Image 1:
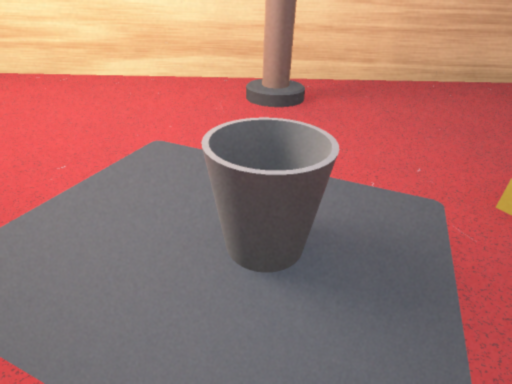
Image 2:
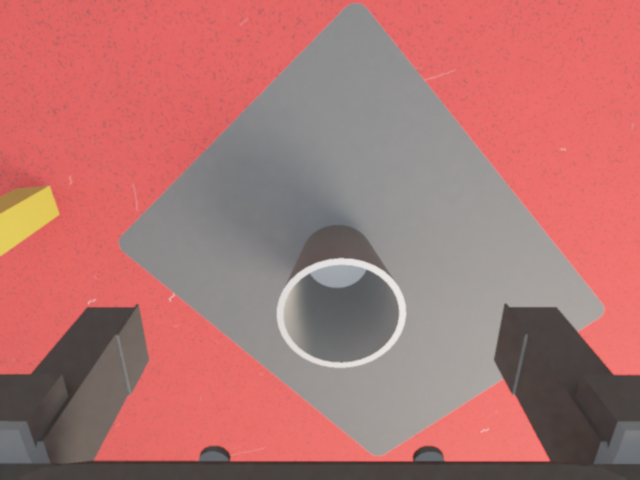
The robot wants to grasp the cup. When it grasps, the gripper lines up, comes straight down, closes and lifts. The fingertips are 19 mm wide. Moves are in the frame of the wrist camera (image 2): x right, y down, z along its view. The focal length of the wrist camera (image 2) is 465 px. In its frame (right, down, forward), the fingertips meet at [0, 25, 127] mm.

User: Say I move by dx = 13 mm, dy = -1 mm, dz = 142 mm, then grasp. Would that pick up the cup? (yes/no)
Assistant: yes
